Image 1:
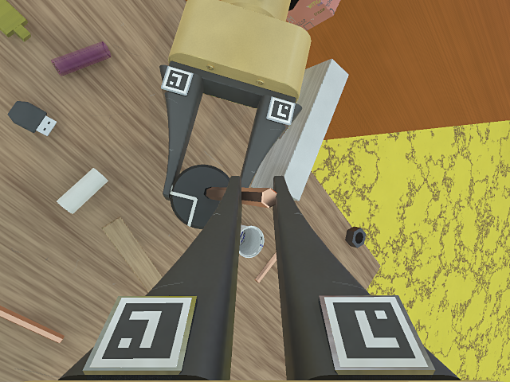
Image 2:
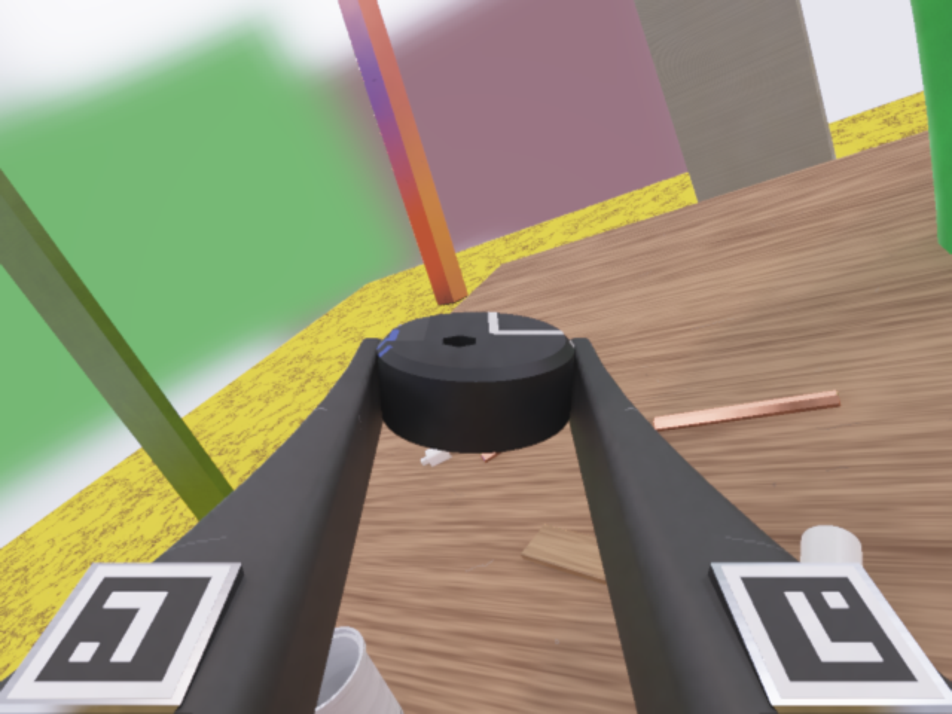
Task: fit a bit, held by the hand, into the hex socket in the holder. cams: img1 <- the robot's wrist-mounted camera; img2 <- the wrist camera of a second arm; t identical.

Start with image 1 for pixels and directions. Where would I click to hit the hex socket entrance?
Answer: [209, 192]
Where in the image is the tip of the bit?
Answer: [211, 193]
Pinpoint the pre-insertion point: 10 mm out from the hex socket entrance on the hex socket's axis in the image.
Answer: [209, 192]
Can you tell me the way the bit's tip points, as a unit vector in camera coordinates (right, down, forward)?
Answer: [-0.39, -0.02, 0.92]
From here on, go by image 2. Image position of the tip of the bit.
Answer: [452, 299]
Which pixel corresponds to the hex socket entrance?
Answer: [459, 341]
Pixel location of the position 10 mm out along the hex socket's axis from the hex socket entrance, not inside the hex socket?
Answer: [458, 292]
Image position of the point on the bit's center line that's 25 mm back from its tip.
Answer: [412, 173]
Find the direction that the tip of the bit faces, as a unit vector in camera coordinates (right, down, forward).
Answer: [0.28, 0.89, 0.36]
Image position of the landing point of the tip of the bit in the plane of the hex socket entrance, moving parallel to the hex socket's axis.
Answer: [453, 340]
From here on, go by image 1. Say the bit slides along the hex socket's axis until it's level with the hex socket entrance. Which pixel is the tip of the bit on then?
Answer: [211, 193]
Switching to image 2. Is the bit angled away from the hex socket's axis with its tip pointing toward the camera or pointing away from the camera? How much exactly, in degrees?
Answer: 1° away
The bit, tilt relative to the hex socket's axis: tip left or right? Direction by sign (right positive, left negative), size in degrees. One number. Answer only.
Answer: 16
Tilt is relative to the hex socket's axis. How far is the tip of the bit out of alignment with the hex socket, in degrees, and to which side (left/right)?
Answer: 16 degrees, right
